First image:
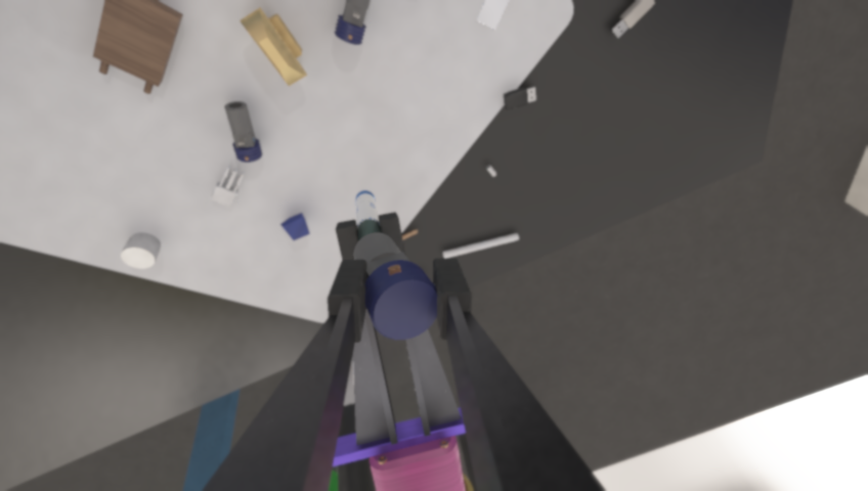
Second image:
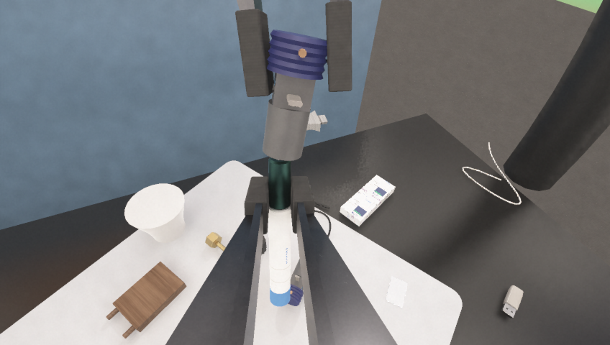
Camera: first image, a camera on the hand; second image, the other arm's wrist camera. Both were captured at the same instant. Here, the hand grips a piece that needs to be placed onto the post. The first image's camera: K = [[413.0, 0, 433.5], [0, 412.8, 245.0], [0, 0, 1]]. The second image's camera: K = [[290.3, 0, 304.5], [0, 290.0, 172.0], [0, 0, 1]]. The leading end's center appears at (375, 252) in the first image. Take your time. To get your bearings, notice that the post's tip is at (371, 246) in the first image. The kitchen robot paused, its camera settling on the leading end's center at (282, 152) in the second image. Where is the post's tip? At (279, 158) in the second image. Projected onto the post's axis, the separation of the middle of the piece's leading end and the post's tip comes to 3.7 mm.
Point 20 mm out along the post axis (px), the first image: (373, 263)
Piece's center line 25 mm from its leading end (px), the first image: (388, 276)
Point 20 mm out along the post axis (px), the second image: (279, 117)
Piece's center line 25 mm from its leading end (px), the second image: (290, 100)
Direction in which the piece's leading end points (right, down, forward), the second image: [-0.18, 0.87, 0.45]
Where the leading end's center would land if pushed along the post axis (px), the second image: (282, 159)
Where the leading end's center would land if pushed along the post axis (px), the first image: (374, 249)
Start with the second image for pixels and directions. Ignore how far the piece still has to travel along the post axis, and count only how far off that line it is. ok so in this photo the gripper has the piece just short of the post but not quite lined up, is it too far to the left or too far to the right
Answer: too far to the right
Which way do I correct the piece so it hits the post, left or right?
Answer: left
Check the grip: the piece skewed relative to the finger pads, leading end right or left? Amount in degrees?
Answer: 15 deg left
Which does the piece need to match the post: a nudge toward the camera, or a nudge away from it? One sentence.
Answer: It needs a nudge away from the camera.
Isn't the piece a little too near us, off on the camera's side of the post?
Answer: Yes
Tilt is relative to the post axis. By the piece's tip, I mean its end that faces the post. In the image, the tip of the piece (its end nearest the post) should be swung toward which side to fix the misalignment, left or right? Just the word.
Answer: right
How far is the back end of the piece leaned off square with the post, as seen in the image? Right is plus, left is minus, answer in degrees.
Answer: 8°
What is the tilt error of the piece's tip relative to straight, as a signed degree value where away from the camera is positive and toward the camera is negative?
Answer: +4°
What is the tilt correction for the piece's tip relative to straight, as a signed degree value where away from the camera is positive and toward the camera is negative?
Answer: -4°
